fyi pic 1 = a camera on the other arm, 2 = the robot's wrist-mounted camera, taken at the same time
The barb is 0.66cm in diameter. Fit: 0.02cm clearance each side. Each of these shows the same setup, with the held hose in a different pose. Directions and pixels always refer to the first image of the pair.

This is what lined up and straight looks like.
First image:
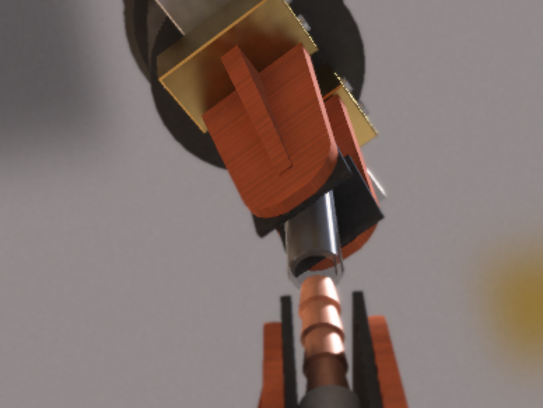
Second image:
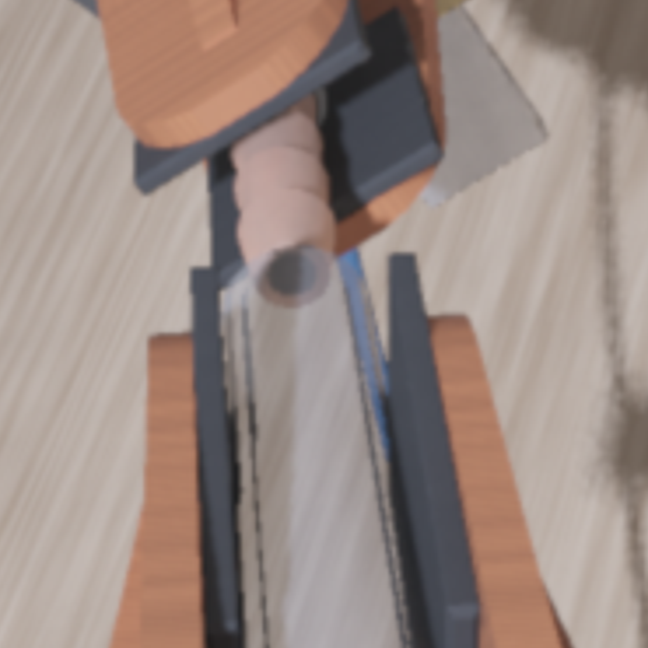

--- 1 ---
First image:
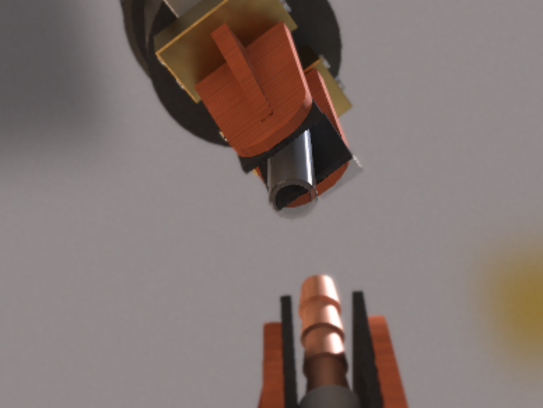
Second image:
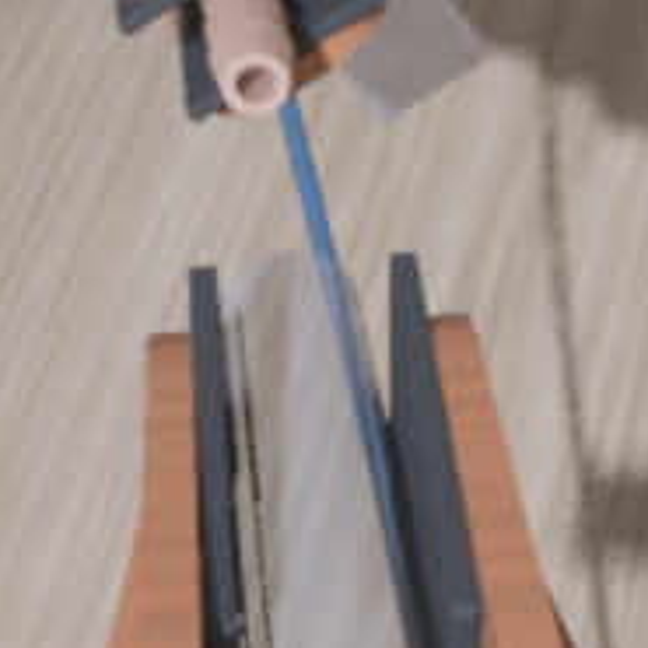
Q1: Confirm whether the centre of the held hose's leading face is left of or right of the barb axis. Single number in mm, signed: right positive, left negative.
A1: -2.9
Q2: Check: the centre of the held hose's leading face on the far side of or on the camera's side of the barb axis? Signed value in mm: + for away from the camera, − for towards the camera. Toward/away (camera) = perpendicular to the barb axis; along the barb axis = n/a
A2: 1.7
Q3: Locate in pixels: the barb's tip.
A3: [317, 287]
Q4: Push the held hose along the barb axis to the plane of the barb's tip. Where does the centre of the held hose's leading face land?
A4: [300, 296]
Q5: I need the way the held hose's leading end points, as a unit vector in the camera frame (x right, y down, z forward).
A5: [0.04, 0.57, -0.82]
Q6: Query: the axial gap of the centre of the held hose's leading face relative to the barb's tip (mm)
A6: 27.5 mm

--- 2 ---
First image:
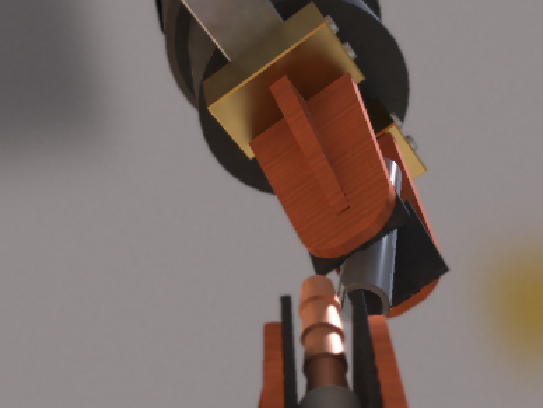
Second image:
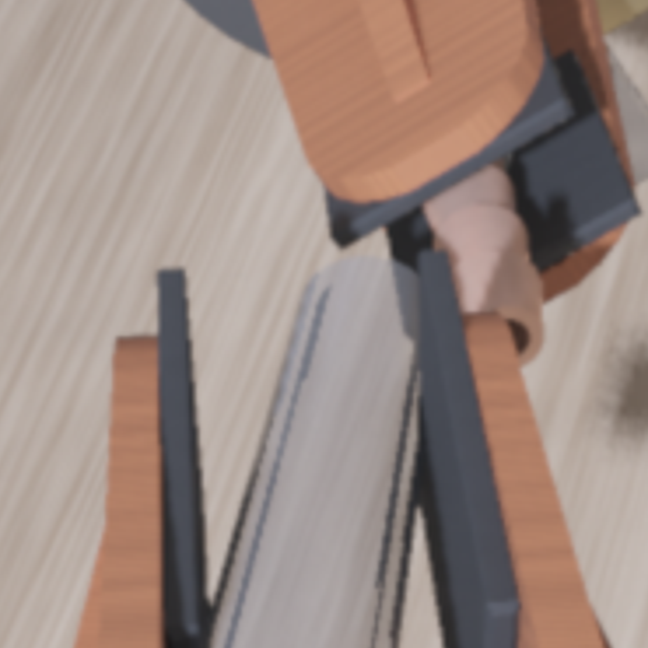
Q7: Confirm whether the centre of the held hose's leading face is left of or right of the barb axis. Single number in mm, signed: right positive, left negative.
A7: 6.8
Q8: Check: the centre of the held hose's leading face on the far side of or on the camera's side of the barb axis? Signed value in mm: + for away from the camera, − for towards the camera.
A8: 6.6
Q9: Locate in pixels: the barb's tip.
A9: [317, 287]
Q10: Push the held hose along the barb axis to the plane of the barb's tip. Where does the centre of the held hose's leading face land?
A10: [363, 312]
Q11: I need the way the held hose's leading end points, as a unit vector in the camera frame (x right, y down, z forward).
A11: [-0.16, 0.49, -0.86]
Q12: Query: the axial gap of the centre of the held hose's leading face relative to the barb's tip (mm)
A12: 1.4 mm
